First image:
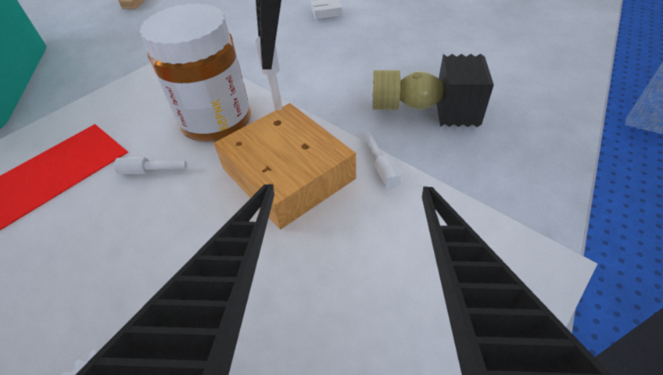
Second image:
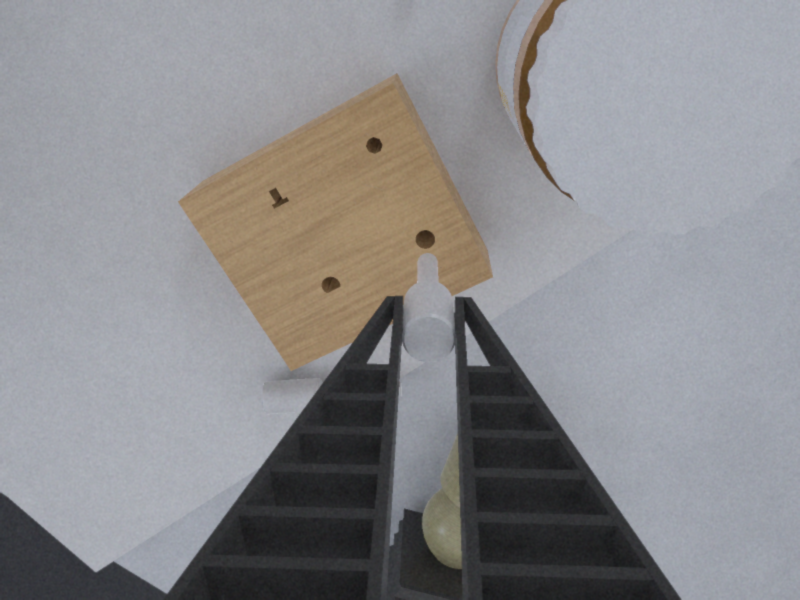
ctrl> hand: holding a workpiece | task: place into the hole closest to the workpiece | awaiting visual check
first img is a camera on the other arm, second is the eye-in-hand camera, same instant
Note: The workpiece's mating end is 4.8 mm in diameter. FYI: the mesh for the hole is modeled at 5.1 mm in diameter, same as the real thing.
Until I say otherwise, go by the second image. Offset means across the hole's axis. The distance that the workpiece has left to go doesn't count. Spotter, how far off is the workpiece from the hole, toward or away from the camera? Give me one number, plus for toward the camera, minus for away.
-2.3 mm

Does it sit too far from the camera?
Yes.

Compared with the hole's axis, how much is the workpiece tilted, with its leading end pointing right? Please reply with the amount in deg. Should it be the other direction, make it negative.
-1

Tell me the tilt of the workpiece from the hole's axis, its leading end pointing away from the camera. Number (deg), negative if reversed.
1

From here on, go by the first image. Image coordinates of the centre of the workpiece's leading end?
(278, 108)

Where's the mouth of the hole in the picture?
(277, 123)

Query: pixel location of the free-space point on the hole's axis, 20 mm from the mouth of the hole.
(272, 95)

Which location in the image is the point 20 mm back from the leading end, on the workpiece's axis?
(272, 78)

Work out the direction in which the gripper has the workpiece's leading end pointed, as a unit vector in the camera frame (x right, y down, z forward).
[0.07, 0.66, 0.75]

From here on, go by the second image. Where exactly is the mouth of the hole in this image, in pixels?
(425, 239)

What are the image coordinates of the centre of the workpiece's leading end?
(427, 262)

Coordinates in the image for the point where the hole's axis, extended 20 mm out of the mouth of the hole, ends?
(424, 267)

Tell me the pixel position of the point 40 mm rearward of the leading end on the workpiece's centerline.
(428, 333)

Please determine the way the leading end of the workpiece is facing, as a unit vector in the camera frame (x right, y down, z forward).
[0.03, -0.39, 0.92]

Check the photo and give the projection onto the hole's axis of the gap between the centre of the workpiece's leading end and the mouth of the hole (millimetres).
10.1 mm

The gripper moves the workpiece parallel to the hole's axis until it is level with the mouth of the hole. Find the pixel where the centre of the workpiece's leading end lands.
(427, 248)

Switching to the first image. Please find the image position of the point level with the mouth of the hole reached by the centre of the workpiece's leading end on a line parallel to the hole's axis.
(281, 121)
